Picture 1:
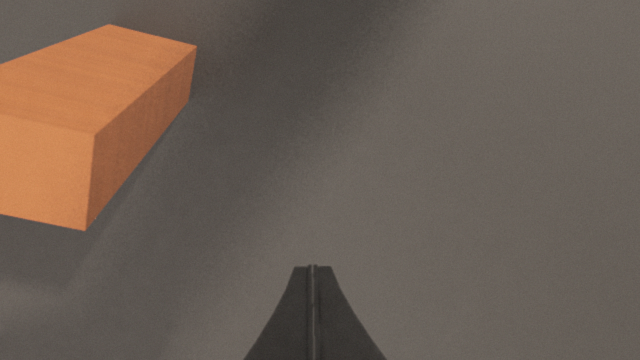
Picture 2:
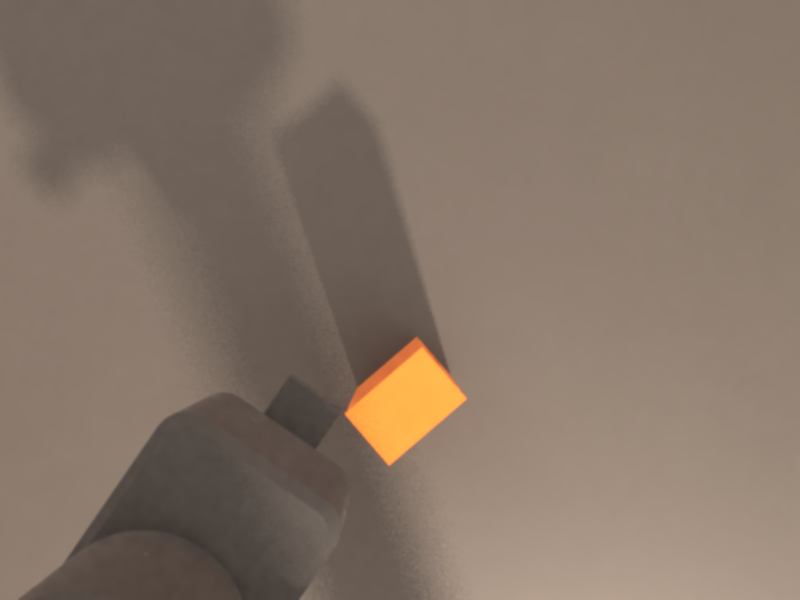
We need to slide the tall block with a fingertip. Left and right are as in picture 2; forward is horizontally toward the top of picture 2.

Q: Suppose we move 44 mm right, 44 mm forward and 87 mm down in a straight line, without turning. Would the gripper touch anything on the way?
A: Yes
